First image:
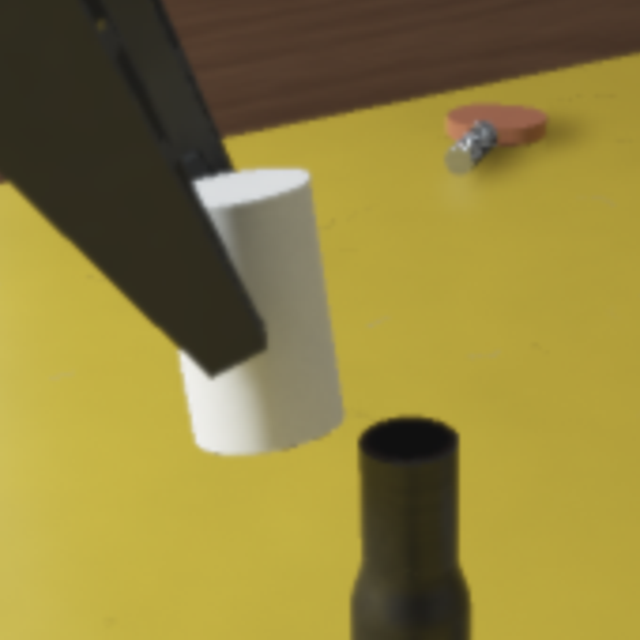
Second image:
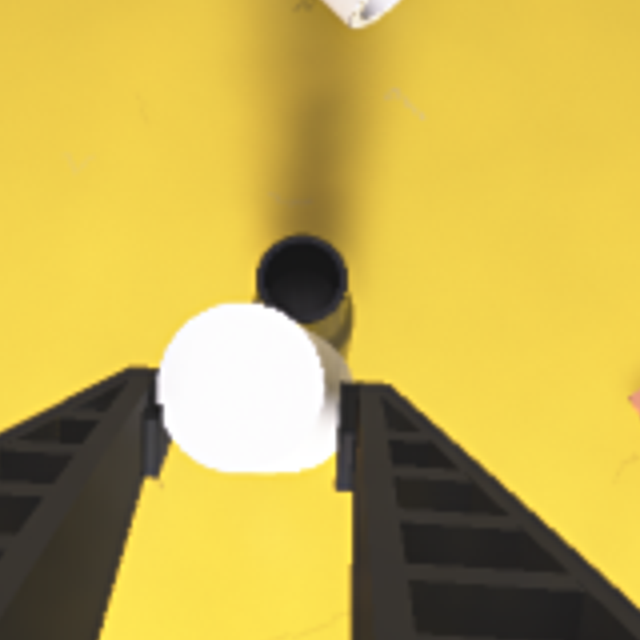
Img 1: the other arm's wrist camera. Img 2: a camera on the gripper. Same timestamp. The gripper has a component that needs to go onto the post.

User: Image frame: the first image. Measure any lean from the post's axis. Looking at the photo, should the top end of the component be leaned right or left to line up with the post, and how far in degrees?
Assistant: Right, 6°
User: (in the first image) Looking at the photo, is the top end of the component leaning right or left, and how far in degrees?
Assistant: Left, 6°
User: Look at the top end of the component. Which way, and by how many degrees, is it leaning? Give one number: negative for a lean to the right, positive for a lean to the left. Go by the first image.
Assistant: +6°
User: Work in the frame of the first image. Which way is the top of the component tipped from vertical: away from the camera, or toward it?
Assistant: away
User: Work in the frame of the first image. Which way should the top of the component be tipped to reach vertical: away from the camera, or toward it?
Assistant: toward
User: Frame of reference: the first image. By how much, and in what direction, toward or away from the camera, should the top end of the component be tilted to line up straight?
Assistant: 9° toward the camera
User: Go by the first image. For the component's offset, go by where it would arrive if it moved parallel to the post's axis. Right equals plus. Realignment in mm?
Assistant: 15.8 mm
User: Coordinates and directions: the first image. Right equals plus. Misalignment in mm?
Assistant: -15.8 mm
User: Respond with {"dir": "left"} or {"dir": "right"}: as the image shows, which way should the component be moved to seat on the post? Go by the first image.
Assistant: {"dir": "right"}
